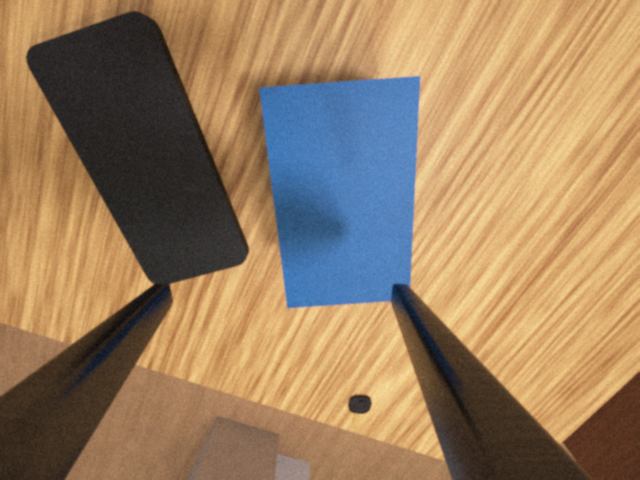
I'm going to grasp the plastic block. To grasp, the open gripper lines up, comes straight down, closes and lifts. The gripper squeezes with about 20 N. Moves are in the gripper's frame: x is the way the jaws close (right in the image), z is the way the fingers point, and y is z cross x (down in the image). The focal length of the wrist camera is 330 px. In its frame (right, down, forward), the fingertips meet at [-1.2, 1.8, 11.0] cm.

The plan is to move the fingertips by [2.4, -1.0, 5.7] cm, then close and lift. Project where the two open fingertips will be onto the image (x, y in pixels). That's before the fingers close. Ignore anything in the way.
[265, 210] and [417, 211]

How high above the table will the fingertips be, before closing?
7.8 cm

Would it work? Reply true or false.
true
